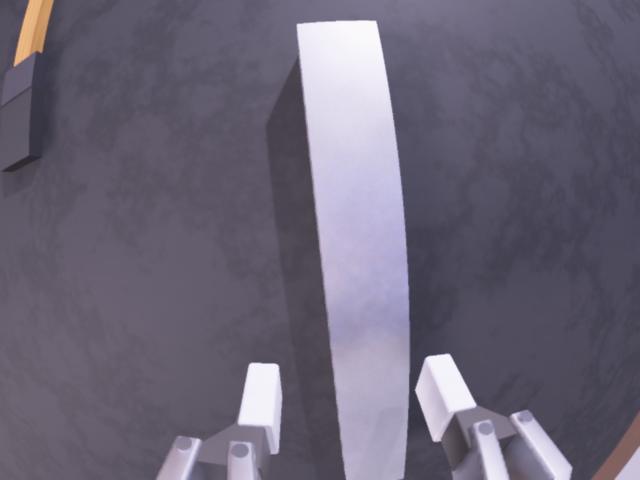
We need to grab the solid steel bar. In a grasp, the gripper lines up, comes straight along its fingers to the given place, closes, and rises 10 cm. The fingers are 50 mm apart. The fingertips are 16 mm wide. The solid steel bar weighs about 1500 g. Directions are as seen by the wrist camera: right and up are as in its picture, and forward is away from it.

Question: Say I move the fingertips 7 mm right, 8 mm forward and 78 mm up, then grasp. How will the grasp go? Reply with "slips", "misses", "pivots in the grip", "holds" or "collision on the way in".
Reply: slips
